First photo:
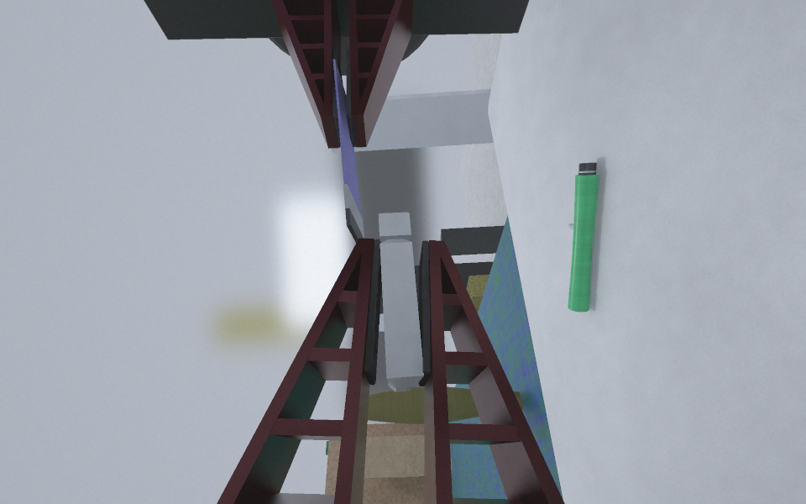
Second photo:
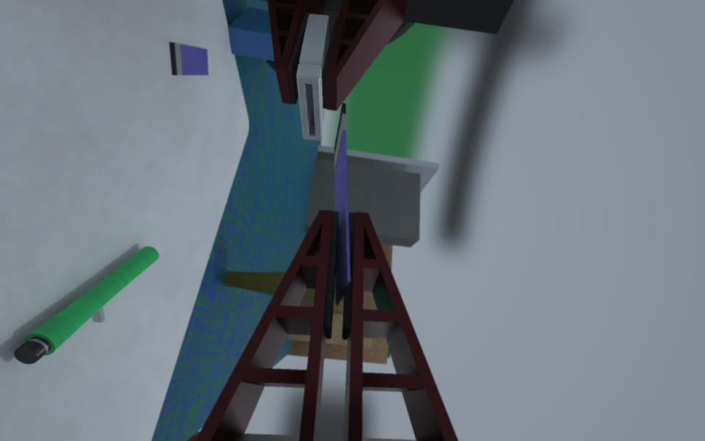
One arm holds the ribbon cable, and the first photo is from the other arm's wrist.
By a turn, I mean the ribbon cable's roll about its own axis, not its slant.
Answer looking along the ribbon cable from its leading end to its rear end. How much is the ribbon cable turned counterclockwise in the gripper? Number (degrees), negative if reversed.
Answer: 7
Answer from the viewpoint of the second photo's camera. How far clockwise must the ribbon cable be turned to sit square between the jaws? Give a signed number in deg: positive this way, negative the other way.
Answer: -7
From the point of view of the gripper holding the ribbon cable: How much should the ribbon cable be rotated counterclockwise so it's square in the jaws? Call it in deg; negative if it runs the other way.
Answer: 7
